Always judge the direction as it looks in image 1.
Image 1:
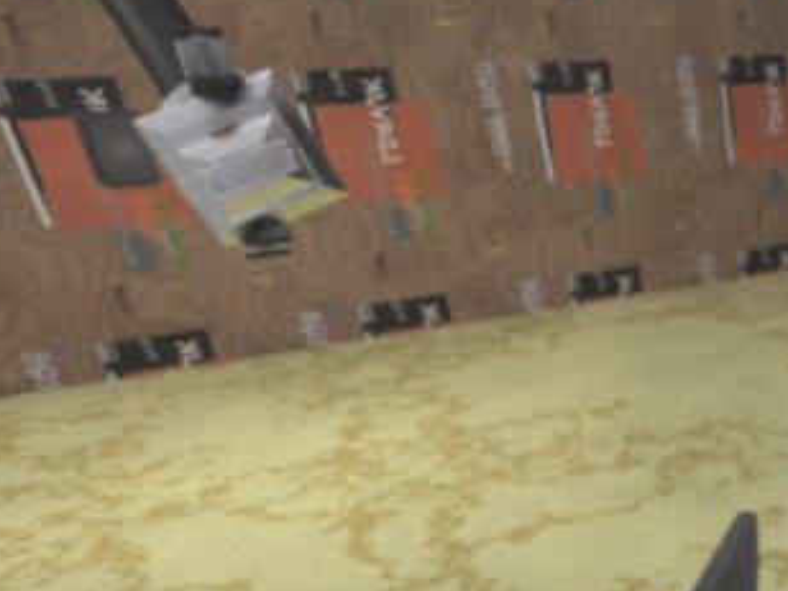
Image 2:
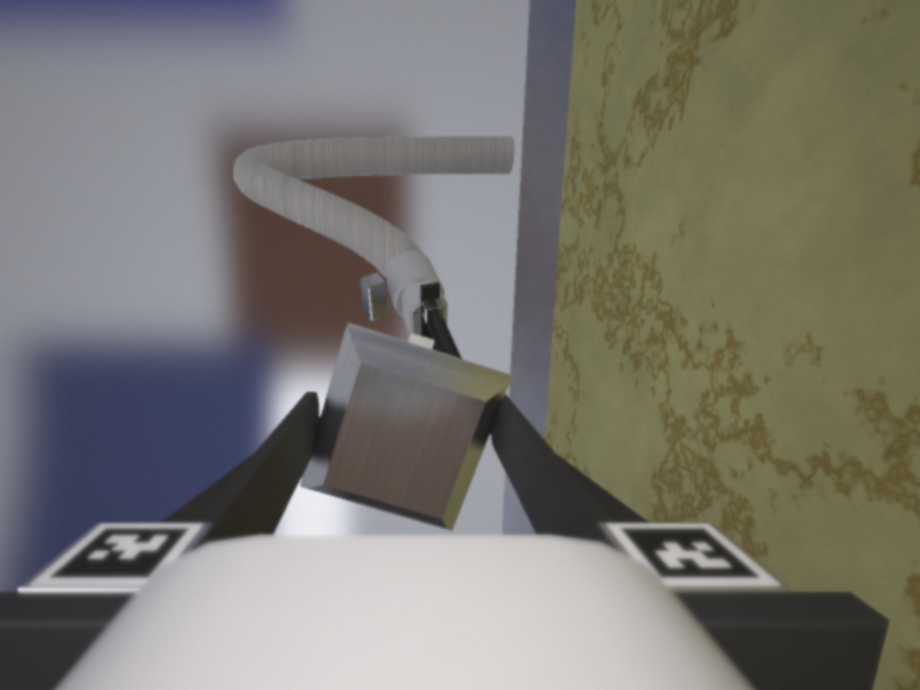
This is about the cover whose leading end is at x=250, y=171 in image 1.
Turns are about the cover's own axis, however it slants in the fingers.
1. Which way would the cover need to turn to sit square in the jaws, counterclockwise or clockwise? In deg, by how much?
Clockwise, 18°
